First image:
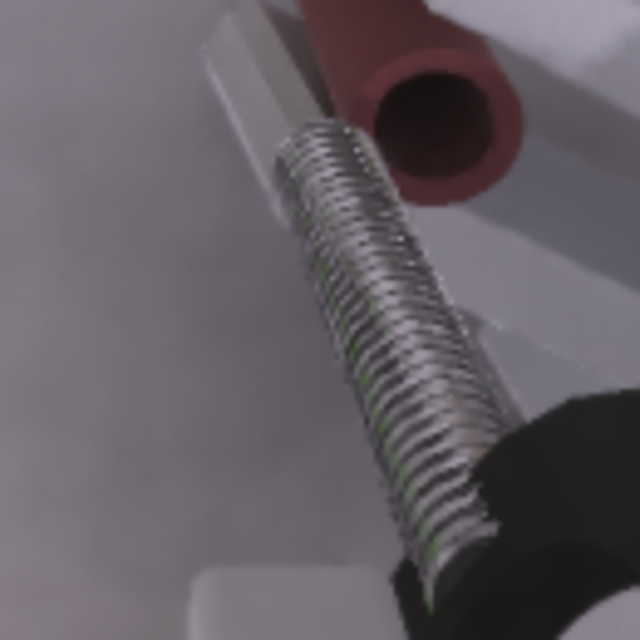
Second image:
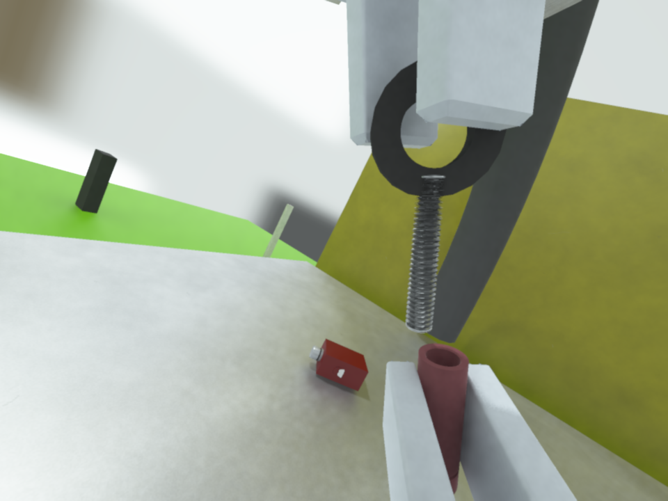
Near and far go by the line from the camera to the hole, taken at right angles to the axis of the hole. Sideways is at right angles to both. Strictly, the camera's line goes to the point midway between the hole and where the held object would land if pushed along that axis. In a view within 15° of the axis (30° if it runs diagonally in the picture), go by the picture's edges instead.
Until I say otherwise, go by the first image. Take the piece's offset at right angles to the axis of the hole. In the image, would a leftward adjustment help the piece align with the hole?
No
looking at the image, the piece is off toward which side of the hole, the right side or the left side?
the left side
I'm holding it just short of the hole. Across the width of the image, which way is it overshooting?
To the left.
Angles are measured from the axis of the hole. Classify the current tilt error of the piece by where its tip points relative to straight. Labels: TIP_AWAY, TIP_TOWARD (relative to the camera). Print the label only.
TIP_TOWARD
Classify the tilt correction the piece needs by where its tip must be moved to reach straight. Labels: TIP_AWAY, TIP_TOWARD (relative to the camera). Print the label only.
TIP_AWAY
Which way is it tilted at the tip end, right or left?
left
